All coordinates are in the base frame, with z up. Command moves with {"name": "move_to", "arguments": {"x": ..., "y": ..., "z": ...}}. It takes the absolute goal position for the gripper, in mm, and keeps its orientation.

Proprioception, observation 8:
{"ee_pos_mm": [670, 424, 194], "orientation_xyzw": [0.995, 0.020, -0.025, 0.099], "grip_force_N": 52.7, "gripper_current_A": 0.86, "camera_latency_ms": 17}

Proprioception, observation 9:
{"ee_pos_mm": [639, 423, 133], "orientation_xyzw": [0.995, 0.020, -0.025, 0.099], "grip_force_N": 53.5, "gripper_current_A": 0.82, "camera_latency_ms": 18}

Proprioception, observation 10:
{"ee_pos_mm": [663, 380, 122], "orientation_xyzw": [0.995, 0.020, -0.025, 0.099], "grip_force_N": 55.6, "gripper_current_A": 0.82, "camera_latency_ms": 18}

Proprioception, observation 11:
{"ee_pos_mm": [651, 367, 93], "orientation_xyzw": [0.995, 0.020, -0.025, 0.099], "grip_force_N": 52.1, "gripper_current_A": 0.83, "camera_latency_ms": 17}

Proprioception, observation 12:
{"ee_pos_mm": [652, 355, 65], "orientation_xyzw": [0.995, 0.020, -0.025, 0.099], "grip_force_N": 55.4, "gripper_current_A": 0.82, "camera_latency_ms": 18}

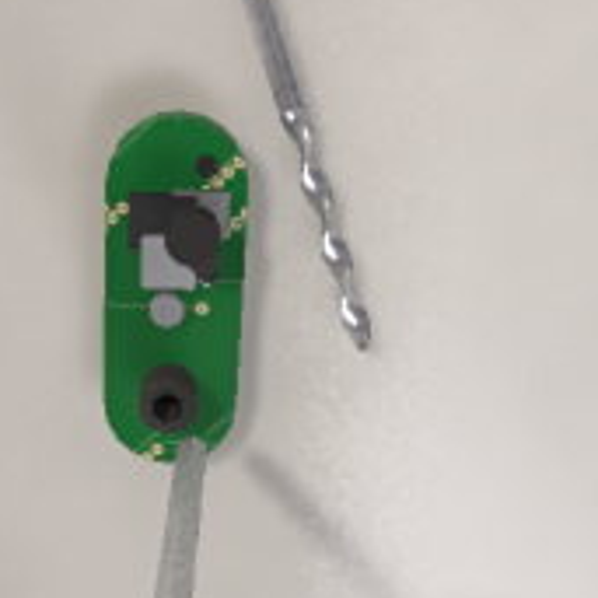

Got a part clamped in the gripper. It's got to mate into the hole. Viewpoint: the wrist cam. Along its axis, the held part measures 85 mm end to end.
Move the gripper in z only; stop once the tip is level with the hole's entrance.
{"name": "move_to", "arguments": {"x": 652, "y": 355, "z": 61}}

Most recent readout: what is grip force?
55.4 N
